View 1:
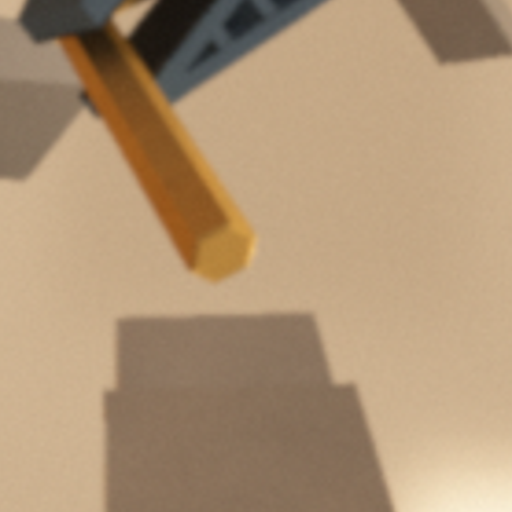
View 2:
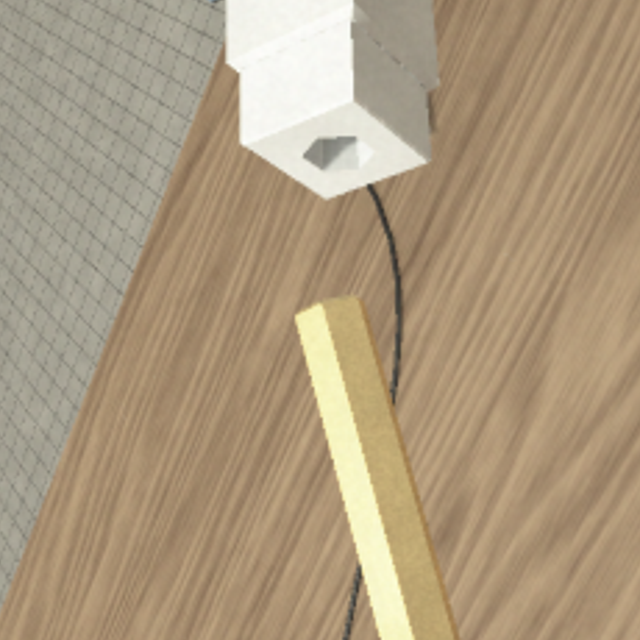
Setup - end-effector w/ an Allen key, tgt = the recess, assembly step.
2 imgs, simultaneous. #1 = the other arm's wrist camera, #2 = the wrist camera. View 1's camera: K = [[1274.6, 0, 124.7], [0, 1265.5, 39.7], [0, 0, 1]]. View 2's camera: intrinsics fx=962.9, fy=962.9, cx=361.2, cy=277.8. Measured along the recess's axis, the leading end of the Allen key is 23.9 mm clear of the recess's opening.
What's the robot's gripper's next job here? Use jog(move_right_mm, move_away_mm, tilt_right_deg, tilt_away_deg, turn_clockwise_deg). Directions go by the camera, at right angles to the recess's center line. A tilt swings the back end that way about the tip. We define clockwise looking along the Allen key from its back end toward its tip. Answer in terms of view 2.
jog(1.8, 3.3, -13, -10, -20)
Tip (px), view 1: (224, 255)
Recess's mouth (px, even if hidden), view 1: (212, 386)
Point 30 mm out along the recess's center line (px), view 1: (189, 231)
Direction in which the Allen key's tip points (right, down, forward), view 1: [0.31, 0.47, -0.83]
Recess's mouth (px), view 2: (338, 154)
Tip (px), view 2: (329, 304)
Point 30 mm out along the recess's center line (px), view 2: (345, 359)
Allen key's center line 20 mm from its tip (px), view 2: (372, 460)
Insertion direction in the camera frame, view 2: [-0.04, -0.91, 0.40]
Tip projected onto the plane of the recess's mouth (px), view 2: (324, 142)
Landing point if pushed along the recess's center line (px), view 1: (248, 382)

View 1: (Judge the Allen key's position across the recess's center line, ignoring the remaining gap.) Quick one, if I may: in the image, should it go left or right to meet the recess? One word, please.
left

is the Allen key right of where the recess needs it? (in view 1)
yes
